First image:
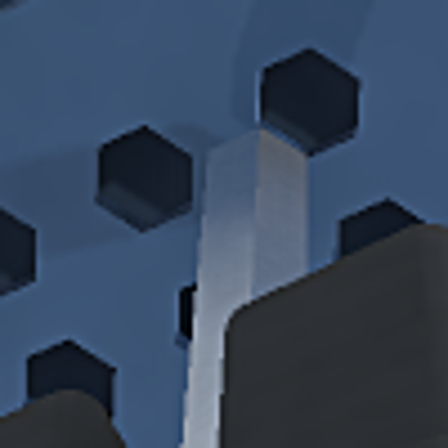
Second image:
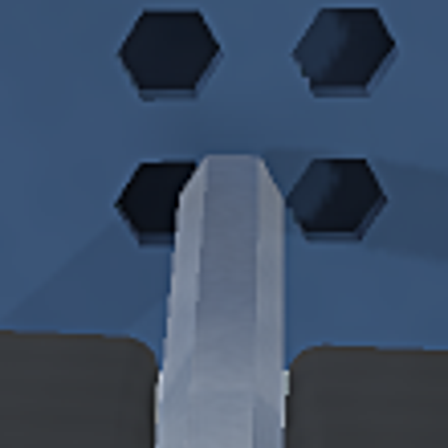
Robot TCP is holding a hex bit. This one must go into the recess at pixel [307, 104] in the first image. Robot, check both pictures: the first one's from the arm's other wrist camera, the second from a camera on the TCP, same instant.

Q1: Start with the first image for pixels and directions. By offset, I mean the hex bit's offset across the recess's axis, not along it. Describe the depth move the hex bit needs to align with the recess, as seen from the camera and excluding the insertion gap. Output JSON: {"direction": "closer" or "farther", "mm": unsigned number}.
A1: {"direction": "closer", "mm": 3.8}
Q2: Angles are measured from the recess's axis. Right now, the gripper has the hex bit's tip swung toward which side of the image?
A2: Left
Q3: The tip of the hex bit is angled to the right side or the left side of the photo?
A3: It is angled to the left side.
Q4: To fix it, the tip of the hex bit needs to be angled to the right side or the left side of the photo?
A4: It needs to be angled to the right side.
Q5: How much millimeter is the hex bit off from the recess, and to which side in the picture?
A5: 1.1 mm to the left
